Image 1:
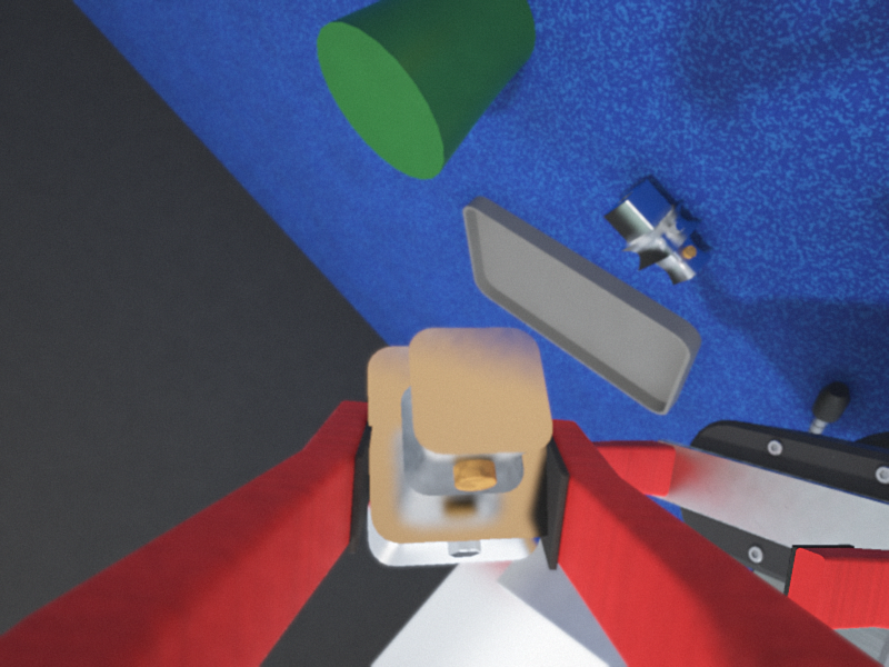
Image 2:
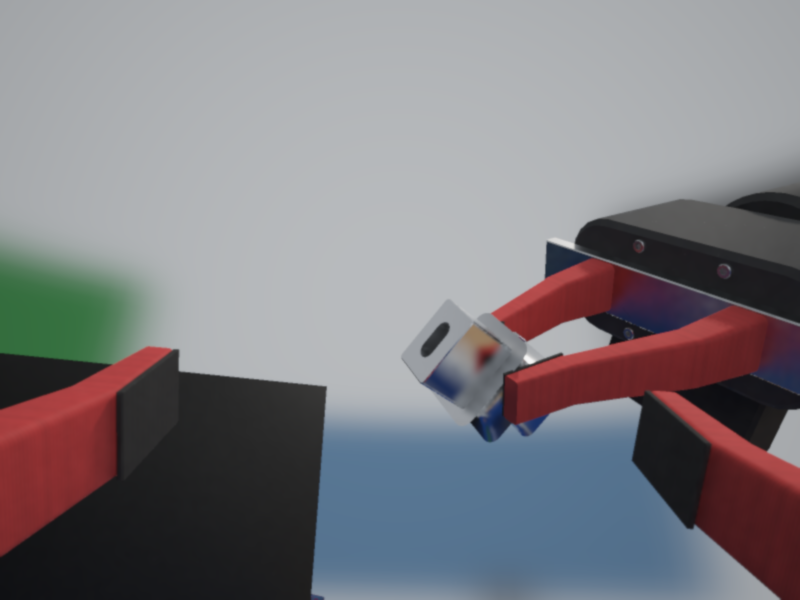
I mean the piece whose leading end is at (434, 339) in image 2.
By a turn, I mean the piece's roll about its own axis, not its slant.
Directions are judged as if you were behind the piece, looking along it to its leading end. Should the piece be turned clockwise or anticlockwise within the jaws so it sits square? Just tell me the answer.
Clockwise
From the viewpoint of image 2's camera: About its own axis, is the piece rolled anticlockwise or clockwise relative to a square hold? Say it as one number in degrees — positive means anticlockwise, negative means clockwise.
-8.5
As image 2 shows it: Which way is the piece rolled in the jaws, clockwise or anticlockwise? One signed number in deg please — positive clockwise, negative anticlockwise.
8.5
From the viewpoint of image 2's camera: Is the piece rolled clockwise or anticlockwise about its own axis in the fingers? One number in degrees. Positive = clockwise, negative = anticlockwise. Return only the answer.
8.5
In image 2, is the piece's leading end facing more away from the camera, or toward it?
Toward
